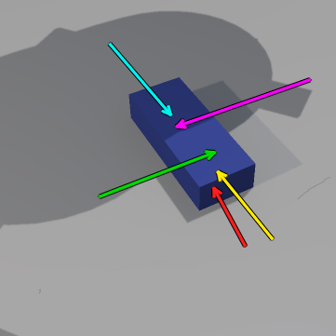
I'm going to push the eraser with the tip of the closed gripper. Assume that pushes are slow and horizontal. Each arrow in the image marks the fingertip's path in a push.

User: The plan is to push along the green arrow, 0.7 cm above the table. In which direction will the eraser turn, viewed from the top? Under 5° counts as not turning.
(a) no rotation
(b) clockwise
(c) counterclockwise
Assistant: c
